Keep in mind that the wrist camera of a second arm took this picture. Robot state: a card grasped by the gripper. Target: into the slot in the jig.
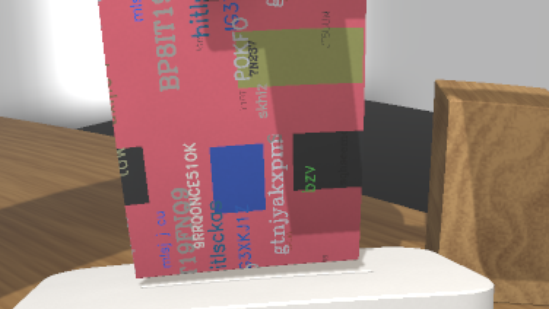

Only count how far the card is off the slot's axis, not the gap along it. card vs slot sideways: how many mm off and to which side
2.3 mm, left
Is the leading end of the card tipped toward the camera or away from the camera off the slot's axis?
Away
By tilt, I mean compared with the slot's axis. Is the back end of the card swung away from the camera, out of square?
No
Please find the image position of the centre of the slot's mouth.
(258,278)
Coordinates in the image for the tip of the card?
(248,267)
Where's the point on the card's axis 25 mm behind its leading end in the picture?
(242,172)
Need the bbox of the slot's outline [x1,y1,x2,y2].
[141, 270, 373, 288]
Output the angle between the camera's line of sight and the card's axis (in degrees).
59.4°
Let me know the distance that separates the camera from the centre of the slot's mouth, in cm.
16.8 cm
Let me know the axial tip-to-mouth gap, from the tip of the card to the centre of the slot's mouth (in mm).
2.4 mm
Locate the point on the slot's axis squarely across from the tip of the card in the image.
(257,268)
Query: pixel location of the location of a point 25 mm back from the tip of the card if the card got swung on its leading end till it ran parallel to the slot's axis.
(242,164)
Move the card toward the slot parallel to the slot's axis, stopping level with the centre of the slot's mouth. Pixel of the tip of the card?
(248,277)
